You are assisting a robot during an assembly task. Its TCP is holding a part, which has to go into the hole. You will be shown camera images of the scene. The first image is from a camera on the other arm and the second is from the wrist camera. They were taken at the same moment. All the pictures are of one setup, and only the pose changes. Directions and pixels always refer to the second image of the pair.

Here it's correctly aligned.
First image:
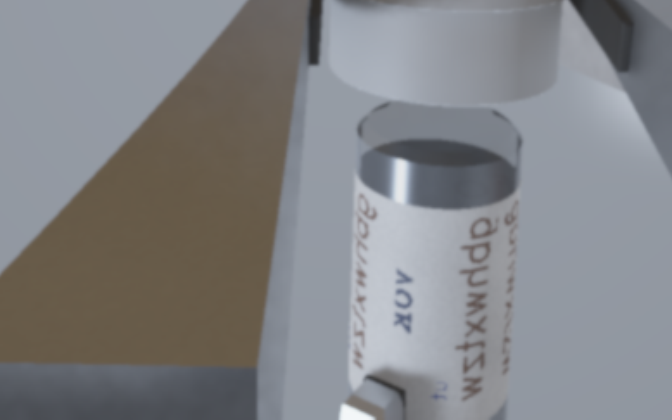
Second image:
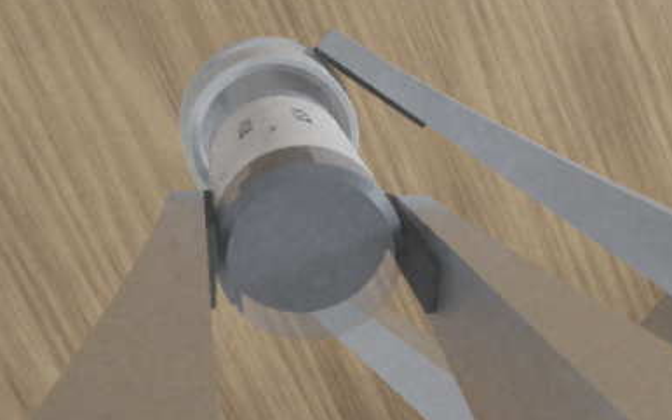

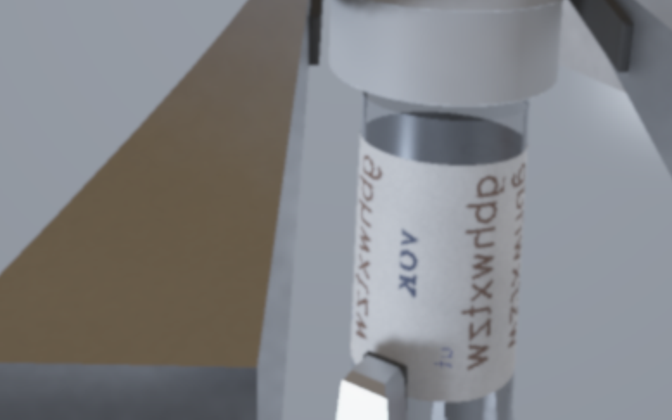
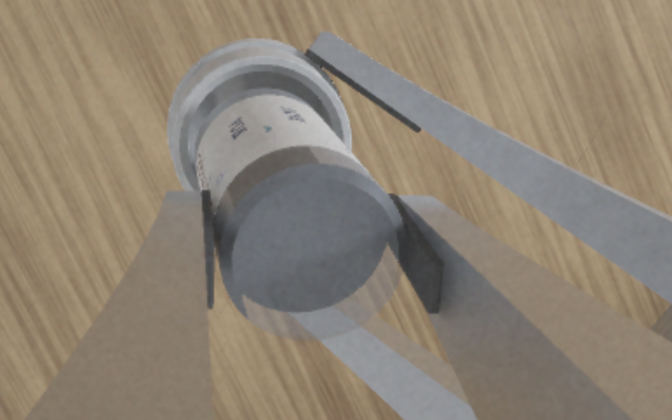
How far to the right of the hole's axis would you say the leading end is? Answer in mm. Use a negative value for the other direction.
-0.4

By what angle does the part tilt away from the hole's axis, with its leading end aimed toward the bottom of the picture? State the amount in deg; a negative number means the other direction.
-2

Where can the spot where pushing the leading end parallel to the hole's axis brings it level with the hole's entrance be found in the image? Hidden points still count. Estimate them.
x=259, y=148

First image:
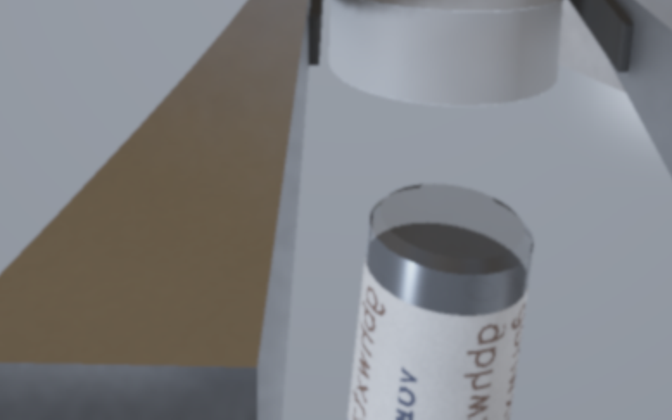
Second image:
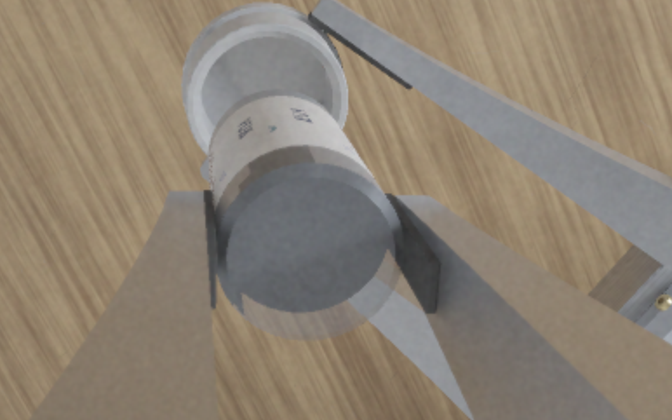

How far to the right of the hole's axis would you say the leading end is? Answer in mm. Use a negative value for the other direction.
-1.0

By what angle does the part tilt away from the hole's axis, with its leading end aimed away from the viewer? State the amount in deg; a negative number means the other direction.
4

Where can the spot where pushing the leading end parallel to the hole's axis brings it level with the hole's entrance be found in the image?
x=266, y=117

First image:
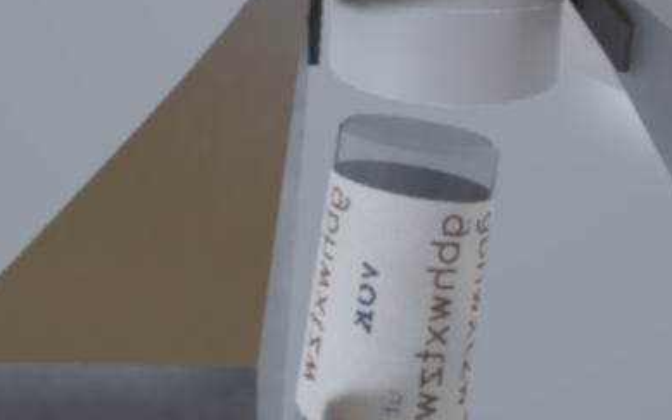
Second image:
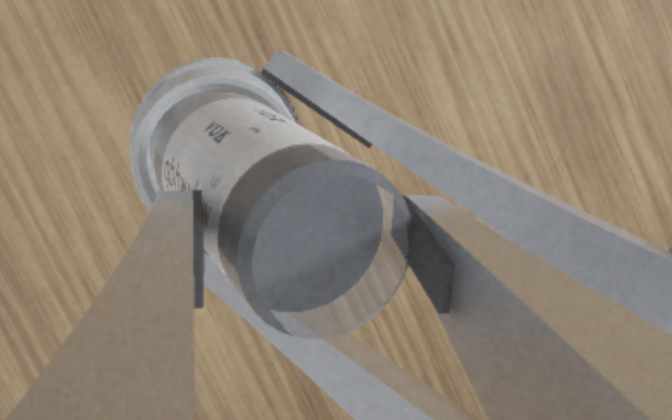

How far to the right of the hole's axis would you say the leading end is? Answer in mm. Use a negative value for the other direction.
-0.1

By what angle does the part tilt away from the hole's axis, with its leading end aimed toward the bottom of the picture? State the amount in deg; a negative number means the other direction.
-1

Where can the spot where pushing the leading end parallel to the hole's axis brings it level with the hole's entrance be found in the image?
x=216, y=144
